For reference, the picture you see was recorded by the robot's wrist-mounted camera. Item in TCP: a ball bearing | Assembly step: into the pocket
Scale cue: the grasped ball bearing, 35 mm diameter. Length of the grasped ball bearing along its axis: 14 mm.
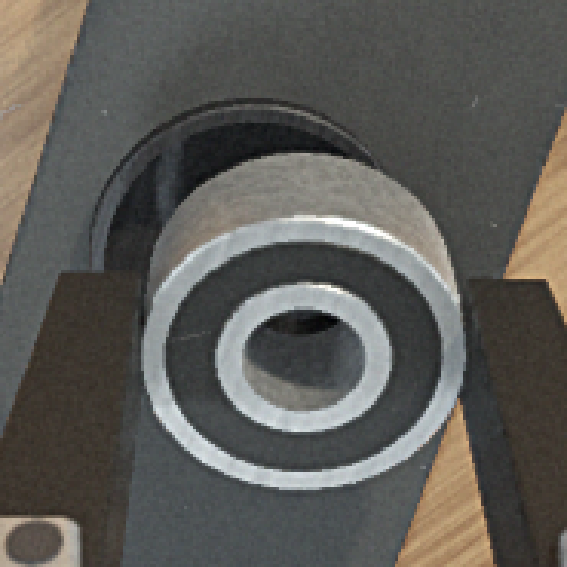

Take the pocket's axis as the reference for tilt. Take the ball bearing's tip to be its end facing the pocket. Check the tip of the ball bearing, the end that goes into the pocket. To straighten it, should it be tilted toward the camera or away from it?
Away from it
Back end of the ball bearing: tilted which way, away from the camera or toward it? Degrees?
Away from the camera, 9°
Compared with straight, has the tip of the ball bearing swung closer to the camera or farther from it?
closer
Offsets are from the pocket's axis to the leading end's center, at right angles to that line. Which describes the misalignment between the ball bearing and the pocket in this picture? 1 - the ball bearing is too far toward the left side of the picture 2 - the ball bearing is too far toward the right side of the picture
2
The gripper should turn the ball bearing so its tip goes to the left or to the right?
So the tip goes to the left.
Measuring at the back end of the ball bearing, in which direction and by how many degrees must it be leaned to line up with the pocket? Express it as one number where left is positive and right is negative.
-8°
